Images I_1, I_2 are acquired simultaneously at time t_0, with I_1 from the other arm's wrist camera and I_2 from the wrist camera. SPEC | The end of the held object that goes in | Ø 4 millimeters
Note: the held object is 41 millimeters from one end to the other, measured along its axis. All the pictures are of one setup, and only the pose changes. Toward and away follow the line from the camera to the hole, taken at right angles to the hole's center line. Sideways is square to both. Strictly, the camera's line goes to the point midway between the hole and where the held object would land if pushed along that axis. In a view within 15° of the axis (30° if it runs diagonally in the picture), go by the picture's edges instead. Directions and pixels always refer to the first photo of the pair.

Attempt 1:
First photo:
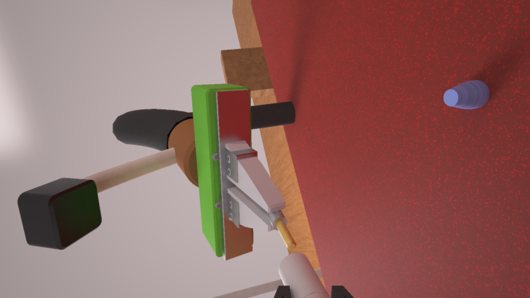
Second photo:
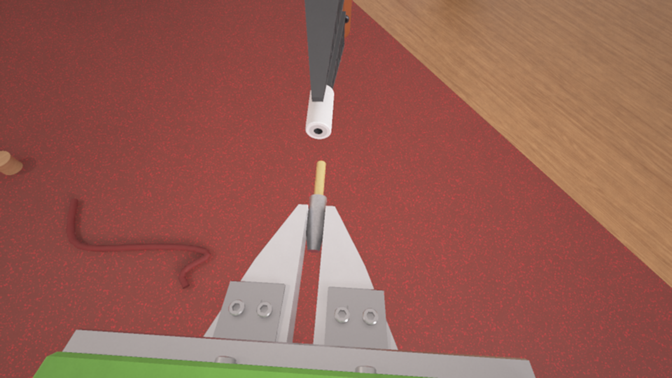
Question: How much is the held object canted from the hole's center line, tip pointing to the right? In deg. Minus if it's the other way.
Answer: 0

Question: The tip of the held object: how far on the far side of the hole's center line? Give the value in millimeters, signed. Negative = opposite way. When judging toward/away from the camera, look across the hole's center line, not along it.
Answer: 4.0

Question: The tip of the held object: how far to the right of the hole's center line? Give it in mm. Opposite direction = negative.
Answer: 3.1

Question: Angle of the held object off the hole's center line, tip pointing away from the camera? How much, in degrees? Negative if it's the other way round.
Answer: 0
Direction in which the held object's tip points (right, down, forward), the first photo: [0.24, 0.28, -0.93]

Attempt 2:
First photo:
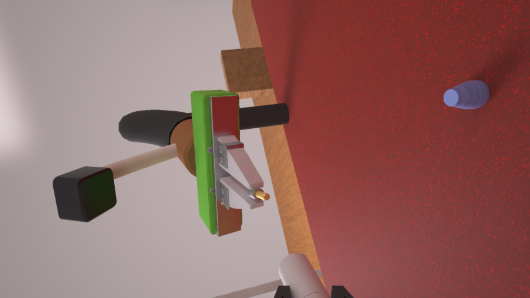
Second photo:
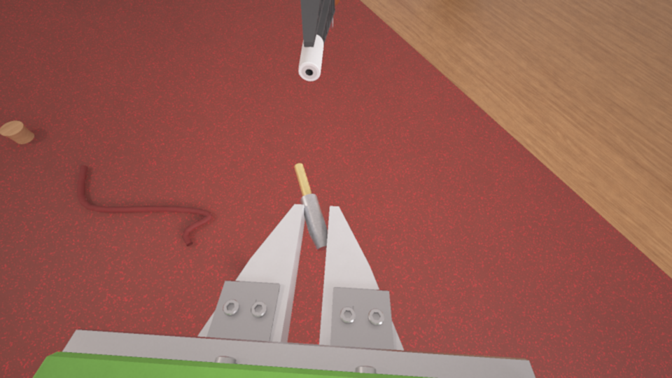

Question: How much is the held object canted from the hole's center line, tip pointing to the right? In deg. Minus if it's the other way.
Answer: 11

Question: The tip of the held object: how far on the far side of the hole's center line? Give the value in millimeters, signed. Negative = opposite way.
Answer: 1.8

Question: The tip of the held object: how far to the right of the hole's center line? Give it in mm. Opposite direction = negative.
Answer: 3.5

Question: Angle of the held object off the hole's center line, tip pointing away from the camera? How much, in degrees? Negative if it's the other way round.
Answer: -18
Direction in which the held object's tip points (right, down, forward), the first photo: [0.26, -0.07, -0.96]

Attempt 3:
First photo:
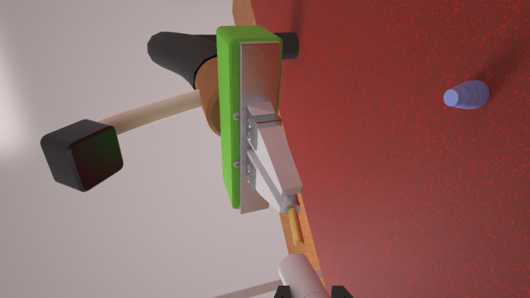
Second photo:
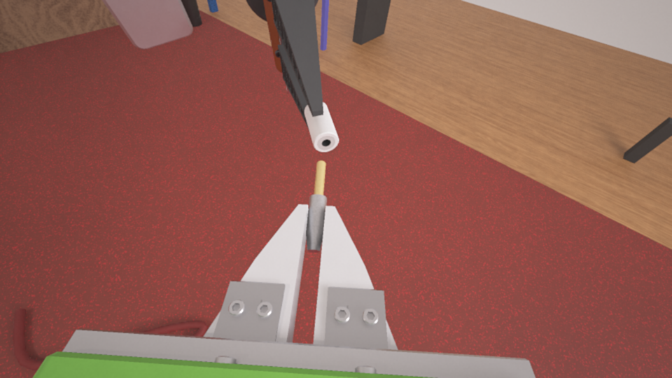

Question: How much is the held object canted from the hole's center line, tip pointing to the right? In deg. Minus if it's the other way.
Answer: -15

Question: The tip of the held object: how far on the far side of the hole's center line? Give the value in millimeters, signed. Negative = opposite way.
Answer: -1.4

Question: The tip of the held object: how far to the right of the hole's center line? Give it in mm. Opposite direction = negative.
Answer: 5.9

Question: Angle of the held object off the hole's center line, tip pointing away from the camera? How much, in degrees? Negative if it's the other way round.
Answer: 11
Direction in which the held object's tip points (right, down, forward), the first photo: [0.07, 0.55, -0.84]

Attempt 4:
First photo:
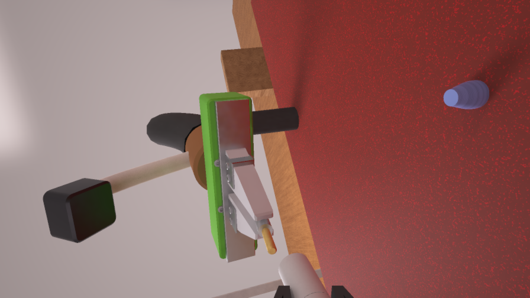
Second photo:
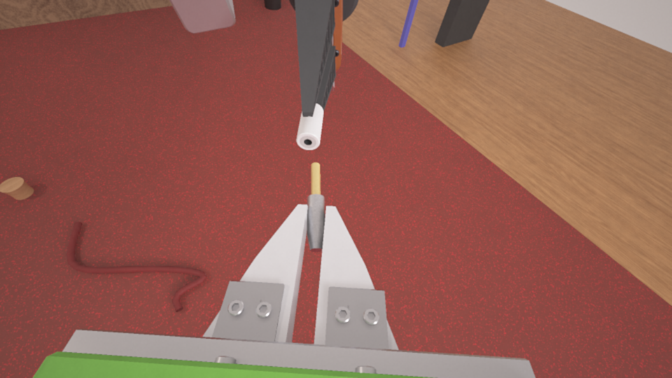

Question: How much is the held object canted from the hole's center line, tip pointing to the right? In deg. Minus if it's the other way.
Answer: -2

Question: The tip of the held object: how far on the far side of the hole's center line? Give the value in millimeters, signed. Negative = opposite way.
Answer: 4.1

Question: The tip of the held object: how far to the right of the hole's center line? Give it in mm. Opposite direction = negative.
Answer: -5.0

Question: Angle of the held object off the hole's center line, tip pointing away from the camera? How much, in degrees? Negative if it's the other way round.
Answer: -7
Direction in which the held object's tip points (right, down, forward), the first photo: [0.16, 0.19, -0.97]

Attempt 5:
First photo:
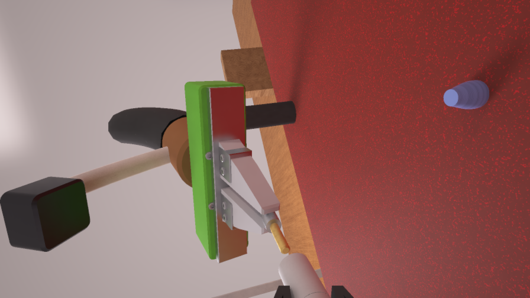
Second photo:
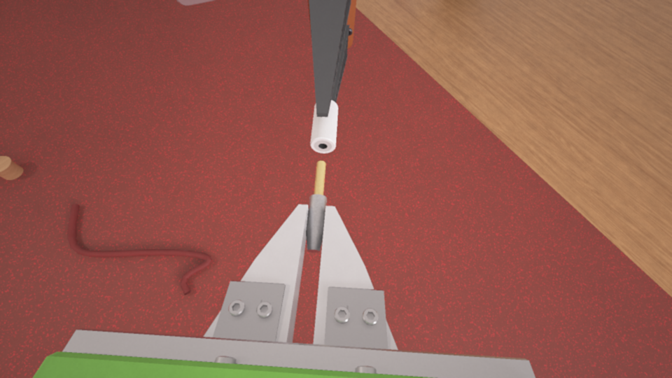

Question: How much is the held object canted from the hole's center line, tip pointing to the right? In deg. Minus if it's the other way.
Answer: 0

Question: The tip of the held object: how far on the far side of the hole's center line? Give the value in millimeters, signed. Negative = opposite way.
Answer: 0.0

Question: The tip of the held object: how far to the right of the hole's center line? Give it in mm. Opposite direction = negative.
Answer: 0.0

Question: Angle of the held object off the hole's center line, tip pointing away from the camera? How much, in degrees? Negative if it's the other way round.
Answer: 0
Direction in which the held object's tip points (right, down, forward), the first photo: [0.24, 0.28, -0.93]
